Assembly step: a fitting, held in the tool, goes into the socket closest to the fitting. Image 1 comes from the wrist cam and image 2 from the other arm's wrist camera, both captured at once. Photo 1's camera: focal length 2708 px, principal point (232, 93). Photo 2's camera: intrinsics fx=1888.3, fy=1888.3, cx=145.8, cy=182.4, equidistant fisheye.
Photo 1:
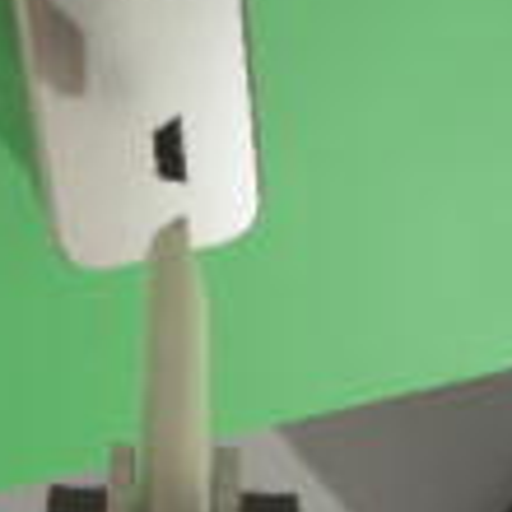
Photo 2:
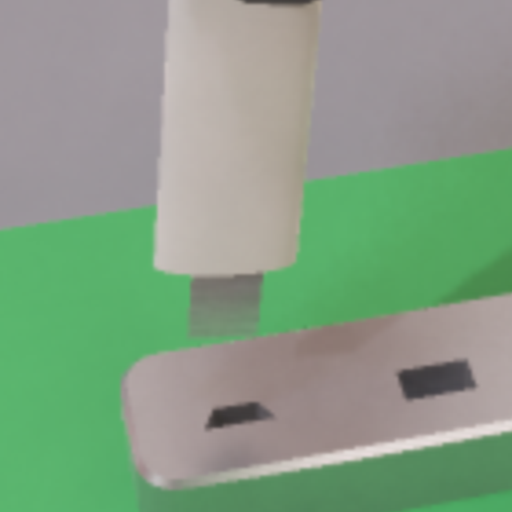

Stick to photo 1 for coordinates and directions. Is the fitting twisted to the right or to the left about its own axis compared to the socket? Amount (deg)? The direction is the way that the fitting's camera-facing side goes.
0°
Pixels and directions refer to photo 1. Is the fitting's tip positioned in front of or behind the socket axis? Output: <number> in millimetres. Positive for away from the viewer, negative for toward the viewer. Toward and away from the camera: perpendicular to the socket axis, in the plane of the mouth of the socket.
0.6
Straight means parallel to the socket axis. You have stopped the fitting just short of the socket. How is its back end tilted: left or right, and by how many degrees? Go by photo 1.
Left, 12°
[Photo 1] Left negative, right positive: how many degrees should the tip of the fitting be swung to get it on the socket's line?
-12°
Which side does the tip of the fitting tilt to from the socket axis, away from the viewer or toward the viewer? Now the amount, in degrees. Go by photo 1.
11° away
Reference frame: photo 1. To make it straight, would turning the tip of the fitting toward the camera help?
Yes
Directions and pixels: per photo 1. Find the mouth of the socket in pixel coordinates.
(169, 152)
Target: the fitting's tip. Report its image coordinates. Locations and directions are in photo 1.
(177, 250)
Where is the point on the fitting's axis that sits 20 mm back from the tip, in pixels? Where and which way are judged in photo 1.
(173, 397)
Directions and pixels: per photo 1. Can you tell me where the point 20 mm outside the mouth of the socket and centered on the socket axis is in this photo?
(232, 307)
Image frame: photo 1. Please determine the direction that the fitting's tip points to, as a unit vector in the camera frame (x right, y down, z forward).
[-0.01, -0.48, 0.88]
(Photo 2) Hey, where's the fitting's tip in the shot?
(220, 331)
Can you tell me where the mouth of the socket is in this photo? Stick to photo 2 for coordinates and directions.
(237, 414)
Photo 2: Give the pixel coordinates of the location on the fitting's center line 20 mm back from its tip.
(234, 152)
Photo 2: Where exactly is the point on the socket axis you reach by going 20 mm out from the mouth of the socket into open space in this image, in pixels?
(232, 281)
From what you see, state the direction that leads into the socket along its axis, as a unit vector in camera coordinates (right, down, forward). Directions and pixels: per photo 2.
[0.06, 0.71, 0.70]
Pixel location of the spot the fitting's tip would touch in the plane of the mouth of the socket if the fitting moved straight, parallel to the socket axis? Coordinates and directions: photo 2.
(223, 400)
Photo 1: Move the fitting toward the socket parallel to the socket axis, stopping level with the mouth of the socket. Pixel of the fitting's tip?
(145, 168)
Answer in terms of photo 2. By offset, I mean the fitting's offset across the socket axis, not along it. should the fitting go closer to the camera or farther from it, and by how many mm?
closer to the camera, 1.9 mm
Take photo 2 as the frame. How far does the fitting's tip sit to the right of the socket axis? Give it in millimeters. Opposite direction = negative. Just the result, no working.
-1.4
